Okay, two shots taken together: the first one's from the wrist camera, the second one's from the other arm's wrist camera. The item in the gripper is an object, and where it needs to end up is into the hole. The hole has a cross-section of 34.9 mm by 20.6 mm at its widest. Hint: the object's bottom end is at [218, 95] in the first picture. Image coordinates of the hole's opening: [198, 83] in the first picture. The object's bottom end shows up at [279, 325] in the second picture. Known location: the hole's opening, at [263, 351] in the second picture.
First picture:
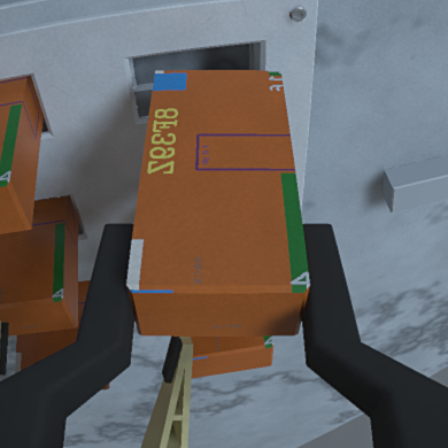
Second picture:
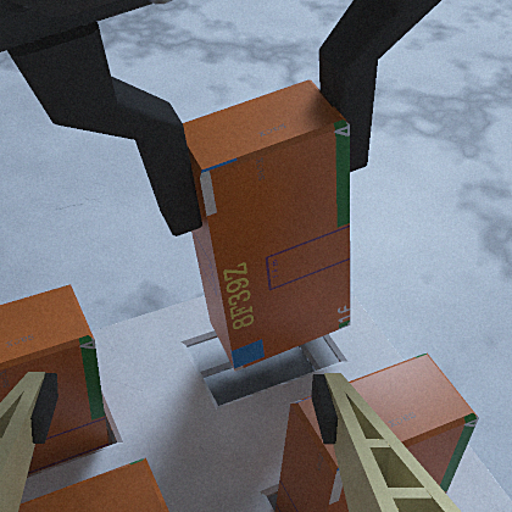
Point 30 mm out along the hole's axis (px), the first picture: [213, 157]
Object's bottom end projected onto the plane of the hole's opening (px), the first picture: [214, 79]
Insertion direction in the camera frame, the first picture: [-0.15, -0.75, 0.65]
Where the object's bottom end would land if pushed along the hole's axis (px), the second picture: [277, 344]
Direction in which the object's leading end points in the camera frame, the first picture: [0.00, -0.75, 0.66]
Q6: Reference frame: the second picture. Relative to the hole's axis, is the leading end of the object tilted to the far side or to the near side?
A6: Far side
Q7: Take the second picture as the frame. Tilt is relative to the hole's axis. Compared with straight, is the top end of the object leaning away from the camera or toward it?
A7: Toward
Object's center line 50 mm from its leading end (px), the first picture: [218, 246]
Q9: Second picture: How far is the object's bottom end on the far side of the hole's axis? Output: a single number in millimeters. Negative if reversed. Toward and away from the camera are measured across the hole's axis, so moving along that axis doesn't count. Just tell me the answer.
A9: 2.9
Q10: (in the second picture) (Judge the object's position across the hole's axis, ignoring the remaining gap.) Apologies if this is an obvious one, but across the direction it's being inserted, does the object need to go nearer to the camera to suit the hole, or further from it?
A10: nearer
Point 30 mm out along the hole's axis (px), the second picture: [271, 271]
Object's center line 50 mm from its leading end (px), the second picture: [264, 182]
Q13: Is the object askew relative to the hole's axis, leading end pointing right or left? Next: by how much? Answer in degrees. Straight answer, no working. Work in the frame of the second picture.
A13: Right, 7.6°
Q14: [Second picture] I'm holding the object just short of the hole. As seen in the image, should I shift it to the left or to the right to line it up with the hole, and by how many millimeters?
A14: To the left, 3.4 mm
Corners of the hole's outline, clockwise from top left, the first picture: [128, 60], [261, 44], [261, 104], [139, 121]
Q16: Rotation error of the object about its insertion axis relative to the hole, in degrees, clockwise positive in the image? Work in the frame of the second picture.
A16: +2.7
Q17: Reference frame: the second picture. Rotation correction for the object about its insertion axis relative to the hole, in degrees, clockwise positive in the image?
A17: -2.7
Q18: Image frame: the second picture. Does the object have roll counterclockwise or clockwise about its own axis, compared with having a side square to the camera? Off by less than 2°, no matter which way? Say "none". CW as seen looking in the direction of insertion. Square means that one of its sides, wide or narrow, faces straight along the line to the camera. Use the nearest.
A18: Counterclockwise
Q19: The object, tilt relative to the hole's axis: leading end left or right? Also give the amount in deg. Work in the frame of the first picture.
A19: Right, 8.4°
